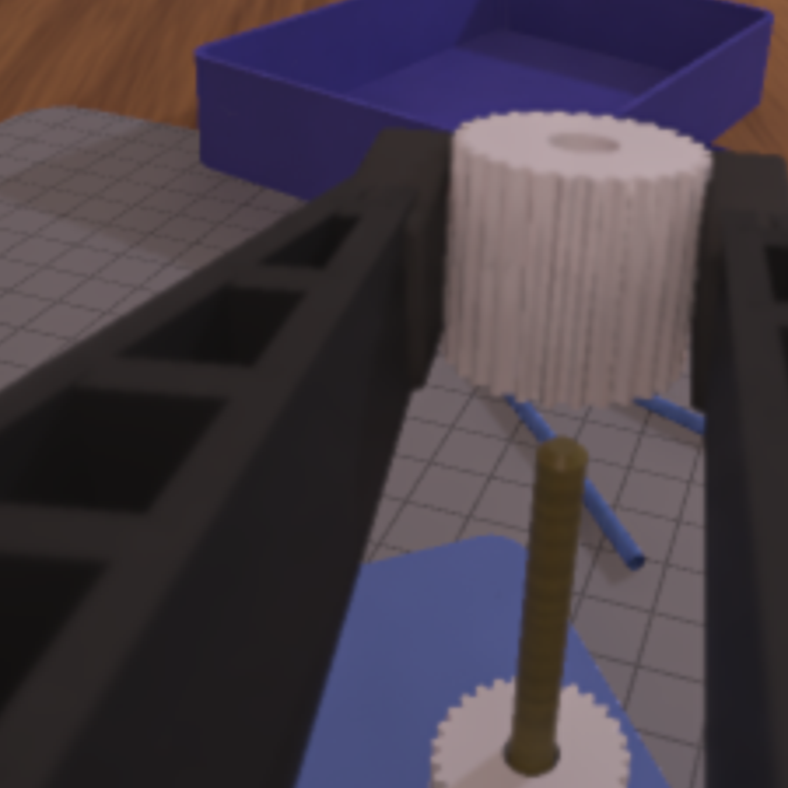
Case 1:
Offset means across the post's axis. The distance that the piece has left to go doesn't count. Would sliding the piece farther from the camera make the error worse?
No

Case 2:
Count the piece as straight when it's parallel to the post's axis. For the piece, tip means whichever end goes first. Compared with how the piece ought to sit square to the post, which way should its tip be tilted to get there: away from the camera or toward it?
Away from the camera

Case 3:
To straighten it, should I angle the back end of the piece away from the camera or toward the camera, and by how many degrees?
Toward the camera, 8 degrees

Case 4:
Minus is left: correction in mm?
0.8 mm

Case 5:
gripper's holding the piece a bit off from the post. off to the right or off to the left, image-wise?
to the left

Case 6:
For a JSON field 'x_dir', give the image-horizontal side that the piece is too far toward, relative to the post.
left
